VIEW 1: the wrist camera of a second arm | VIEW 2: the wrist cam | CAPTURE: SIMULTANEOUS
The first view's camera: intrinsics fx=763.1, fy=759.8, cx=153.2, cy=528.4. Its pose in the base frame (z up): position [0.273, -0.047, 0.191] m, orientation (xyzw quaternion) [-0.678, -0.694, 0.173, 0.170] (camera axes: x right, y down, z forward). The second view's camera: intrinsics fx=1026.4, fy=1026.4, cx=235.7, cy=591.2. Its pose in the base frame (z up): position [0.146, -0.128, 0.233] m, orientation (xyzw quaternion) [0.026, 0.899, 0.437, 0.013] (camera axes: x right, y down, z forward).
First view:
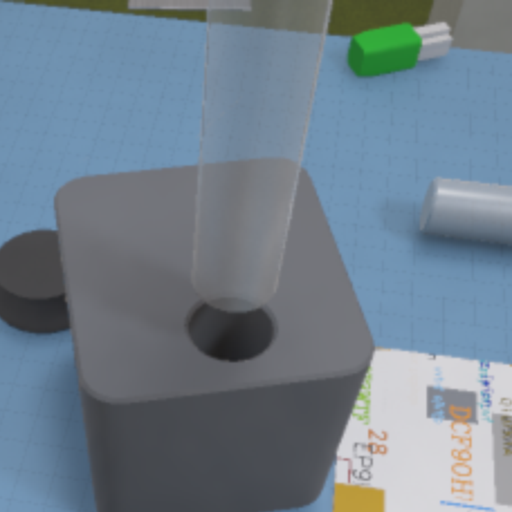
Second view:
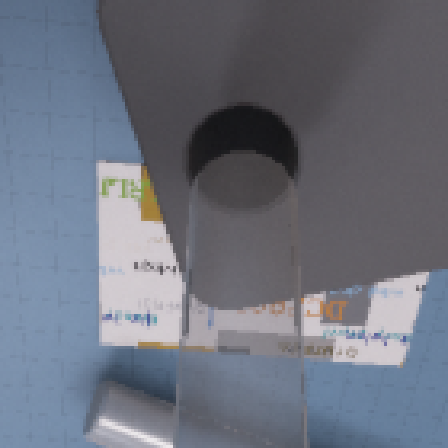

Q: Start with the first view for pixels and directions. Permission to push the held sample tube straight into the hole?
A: Not yet. Shift the held sample tube 0.6 mm to the right. Then push it straight in.
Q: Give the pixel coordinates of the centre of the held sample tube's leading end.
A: [234, 283]
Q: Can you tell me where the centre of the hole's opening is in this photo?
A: [231, 326]
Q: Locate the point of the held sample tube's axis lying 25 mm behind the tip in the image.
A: [247, 182]
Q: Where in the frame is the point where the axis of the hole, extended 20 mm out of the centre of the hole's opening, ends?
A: [240, 257]
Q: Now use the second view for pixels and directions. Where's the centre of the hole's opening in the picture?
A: [243, 162]
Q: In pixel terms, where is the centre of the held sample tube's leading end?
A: [243, 198]
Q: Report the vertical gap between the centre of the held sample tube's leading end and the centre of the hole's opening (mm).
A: 12.8
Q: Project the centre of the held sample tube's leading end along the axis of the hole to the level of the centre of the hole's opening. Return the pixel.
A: [243, 159]
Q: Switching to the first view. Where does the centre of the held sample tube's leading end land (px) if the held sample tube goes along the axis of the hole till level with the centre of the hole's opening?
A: [228, 325]
